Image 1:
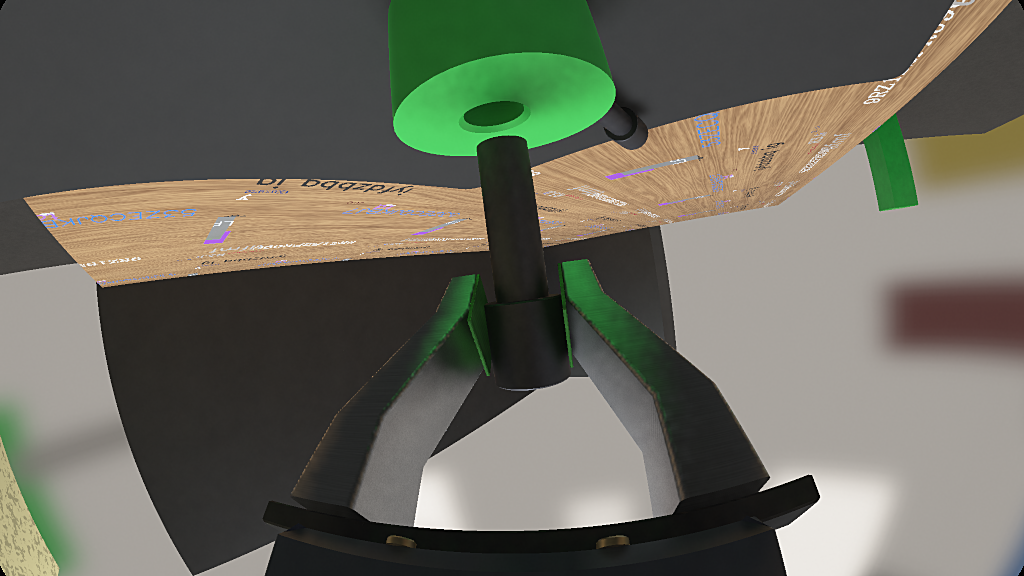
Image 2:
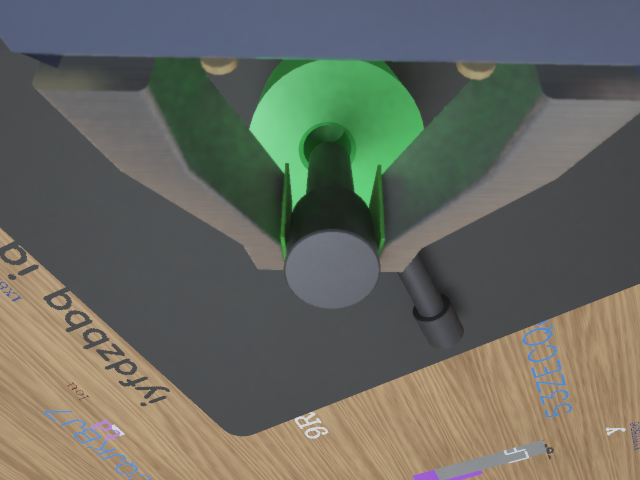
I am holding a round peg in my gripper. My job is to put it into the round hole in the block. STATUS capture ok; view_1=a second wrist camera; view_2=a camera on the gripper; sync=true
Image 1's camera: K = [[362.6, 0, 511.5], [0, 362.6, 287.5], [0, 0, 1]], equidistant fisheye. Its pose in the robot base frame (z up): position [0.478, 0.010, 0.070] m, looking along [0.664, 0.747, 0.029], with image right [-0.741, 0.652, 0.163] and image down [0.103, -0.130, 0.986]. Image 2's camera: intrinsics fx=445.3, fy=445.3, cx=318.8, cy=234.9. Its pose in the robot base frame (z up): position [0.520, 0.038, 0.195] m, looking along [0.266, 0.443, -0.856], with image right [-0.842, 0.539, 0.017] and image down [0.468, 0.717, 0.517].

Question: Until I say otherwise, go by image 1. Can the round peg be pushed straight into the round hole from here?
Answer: Yes. It's lined up and straight, so slide it straight in.
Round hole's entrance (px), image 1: [494, 118]
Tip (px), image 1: [501, 145]
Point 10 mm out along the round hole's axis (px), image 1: [499, 144]
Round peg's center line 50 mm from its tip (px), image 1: [522, 295]
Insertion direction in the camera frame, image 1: [-0.16, -0.99, -0.03]
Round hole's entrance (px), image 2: [327, 150]
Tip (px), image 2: [329, 161]
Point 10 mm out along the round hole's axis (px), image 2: [328, 159]
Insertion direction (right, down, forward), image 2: [-0.02, -0.52, 0.86]
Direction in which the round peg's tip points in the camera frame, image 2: [0.01, -0.51, 0.86]
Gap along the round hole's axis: 9.9 mm
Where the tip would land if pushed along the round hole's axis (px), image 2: [328, 153]
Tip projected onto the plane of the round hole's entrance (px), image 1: [497, 119]
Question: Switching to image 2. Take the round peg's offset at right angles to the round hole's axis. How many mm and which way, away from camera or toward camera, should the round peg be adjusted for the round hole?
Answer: 1.1 mm toward the camera.
